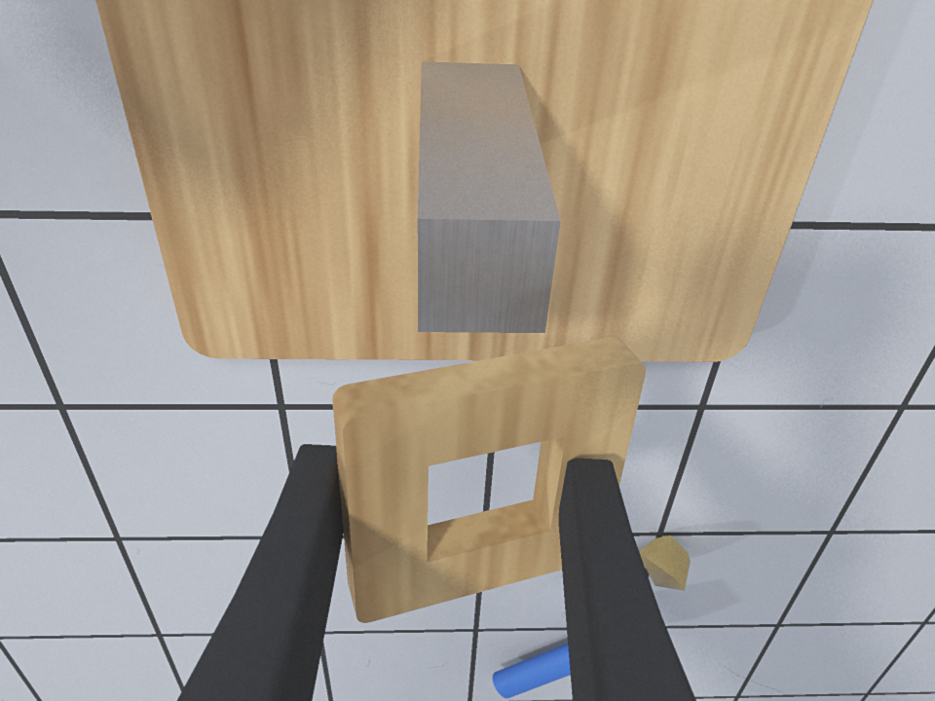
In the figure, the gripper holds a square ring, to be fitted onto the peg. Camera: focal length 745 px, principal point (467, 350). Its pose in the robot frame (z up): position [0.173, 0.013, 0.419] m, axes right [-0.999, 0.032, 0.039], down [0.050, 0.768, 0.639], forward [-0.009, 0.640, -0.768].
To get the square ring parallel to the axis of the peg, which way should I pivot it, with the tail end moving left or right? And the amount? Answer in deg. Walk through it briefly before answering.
Leading end at (478, 468)
10 mm back along its center line: (504, 521)
If it were straight, that would be at (482, 527)
The difference has a component of 22.8 px right
At about 7.7 px/mm, that's 22.8 / 7.7 = 3.0 mm
Its tail end leans asin(3.0 / 10) = 17° that way, so its leading end points left
Answer: 17 degrees left

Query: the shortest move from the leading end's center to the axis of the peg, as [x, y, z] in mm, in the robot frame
[-2.1, -22.7, 0.0]

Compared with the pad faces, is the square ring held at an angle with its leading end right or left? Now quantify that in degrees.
21 degrees left

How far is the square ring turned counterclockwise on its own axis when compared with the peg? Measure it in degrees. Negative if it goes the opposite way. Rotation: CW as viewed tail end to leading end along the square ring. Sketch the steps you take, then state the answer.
Across its leading end, its midline runs from (340, 499) to (602, 441)
Matched to the peg, that would run from (340, 500) to (602, 440)
So it's rolled about 1° clockwise
Answer: -1

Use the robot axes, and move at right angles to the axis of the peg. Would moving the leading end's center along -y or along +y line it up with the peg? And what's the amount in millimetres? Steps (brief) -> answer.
Move right ≈ 3.1 mm, along [-1.00, -0.04, 0.00]
Move to the far side ≈ -22.6 mm, along [-0.04, 1.00, 0.00]
y: 3.1 × -0.04 + -22.6 × 1.0 = -22.7 mm
Answer: 22.7 mm -y

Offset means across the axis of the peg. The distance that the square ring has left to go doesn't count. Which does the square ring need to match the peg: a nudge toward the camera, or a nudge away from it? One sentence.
It needs a nudge toward the camera.

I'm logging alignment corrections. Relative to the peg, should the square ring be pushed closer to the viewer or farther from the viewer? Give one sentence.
It should be pushed closer to the viewer.

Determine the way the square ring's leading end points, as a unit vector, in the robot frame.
[0.29, 0.03, -0.96]

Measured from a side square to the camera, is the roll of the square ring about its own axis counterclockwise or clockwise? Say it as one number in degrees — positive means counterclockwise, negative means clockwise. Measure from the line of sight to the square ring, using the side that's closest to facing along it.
-21

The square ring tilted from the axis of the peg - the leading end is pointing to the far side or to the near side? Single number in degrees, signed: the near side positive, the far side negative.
-1
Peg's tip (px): (485, 279)
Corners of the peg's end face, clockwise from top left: (417, 218), (560, 221), (545, 333), (417, 332)
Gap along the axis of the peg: 13.5 mm
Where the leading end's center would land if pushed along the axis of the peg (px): (473, 402)
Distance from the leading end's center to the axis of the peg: 22.8 mm
